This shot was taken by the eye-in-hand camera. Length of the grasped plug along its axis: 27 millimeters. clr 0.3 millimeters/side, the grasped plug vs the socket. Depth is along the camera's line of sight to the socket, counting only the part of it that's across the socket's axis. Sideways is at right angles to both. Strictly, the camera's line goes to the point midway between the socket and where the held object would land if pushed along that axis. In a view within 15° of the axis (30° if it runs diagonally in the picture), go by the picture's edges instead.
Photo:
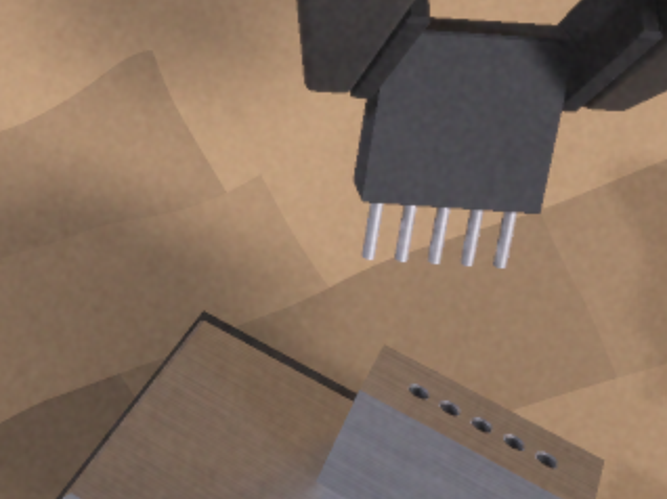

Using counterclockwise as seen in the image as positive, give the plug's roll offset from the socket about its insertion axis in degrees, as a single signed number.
26
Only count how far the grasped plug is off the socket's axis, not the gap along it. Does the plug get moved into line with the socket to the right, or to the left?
right
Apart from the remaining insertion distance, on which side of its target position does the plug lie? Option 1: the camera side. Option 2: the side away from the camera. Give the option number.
2
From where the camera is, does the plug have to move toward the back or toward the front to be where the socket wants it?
front
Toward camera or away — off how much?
4.2 mm away from the camera.
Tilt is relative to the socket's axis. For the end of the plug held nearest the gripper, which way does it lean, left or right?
left
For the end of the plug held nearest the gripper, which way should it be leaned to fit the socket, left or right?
right
